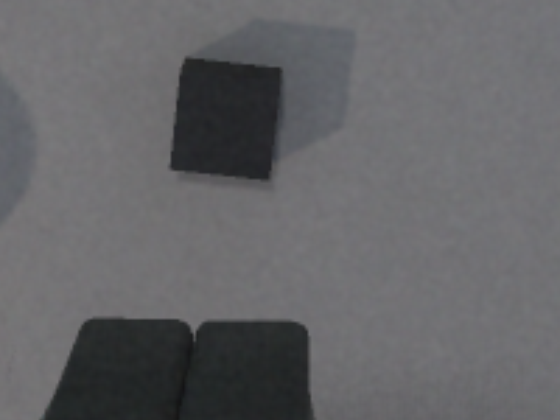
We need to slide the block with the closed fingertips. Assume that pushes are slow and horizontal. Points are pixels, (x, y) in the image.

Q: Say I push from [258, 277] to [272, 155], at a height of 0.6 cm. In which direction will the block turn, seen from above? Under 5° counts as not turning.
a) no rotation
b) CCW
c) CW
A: b
